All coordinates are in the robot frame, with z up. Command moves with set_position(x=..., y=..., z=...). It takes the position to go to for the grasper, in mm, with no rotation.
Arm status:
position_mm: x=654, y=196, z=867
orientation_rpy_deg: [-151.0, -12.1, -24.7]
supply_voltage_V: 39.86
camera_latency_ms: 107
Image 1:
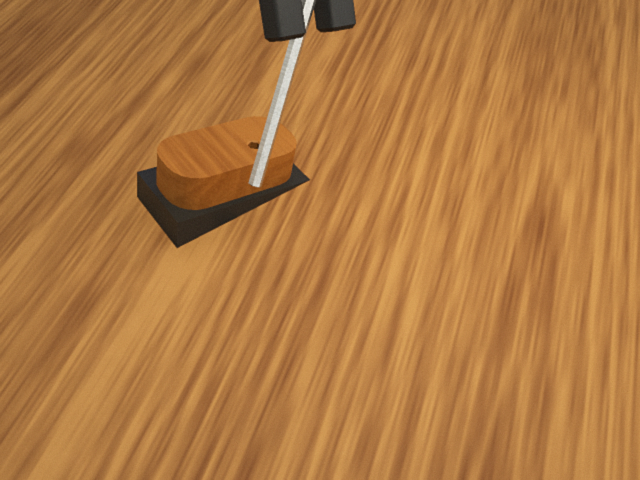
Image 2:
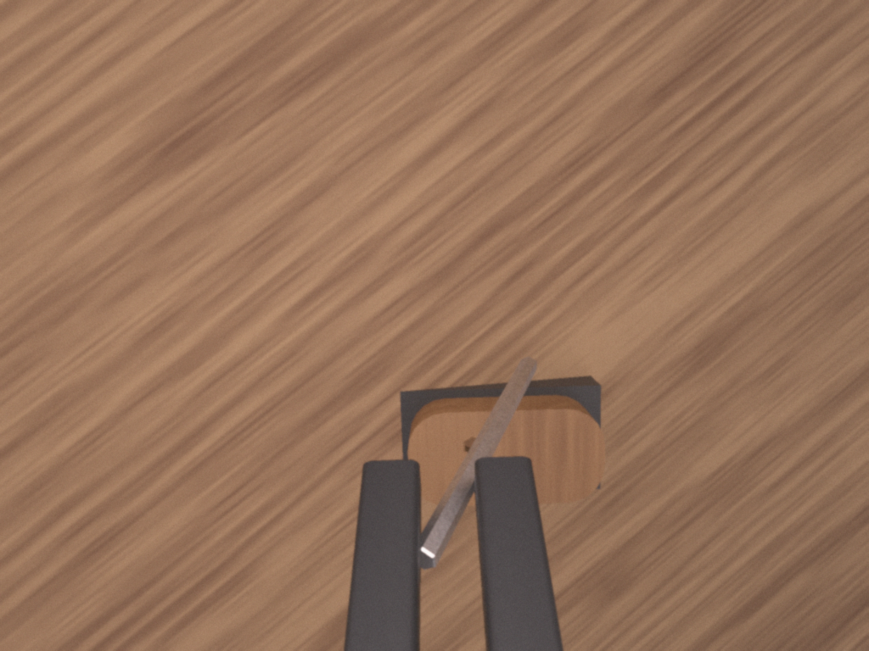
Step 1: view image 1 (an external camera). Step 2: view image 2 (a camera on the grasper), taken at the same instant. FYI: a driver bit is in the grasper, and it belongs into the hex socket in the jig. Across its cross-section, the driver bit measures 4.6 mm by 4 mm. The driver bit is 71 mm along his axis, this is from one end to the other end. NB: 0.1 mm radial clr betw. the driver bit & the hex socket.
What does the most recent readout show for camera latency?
107 ms
